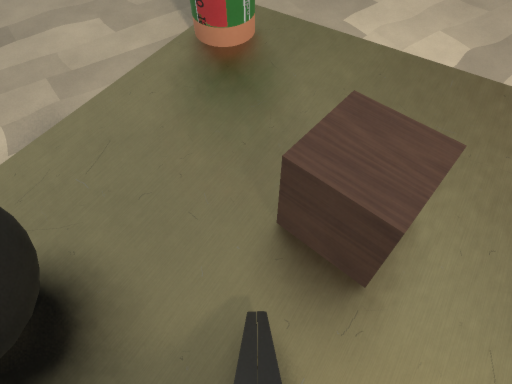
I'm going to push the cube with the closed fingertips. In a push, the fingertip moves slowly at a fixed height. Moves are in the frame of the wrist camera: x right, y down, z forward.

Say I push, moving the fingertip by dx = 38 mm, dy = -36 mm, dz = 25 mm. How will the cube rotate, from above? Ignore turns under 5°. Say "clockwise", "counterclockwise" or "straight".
straight

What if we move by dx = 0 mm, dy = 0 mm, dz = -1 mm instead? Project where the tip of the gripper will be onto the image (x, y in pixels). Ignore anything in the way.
(256, 319)
